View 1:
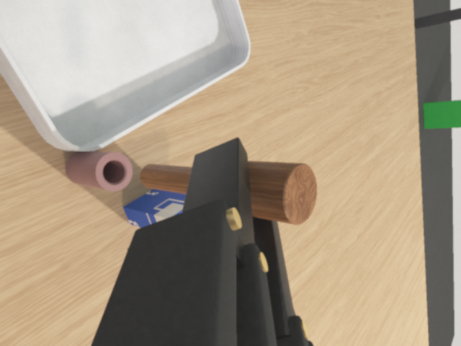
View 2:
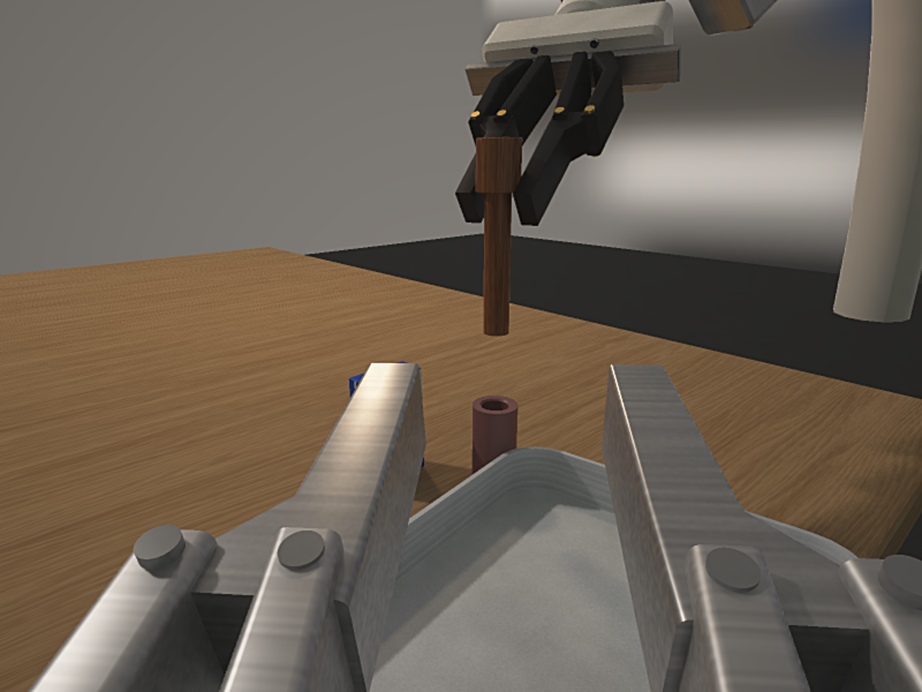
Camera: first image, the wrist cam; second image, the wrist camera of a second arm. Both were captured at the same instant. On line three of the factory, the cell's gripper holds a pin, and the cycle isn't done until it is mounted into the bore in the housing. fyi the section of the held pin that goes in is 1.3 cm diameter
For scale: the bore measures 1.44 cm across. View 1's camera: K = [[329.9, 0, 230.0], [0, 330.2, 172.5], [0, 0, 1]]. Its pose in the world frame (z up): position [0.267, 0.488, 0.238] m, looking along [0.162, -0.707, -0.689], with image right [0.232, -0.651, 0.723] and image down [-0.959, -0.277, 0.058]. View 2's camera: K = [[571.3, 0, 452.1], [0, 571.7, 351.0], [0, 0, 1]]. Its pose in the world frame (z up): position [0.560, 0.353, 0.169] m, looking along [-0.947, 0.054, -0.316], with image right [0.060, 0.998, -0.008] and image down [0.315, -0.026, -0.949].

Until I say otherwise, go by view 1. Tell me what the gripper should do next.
It's lined up and straight, so slide it straight in.
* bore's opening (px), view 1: (114, 171)
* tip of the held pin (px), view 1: (150, 176)
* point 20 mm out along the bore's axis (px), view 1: (131, 173)
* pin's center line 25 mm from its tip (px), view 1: (179, 179)
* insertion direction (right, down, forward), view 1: [-0.72, -0.06, 0.69]
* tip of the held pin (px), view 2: (496, 332)
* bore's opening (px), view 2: (495, 404)
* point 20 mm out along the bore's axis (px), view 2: (495, 368)
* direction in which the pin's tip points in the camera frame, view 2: [0.01, 0.95, 0.31]
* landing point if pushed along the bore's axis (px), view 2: (494, 404)
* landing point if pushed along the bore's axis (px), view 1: (115, 171)
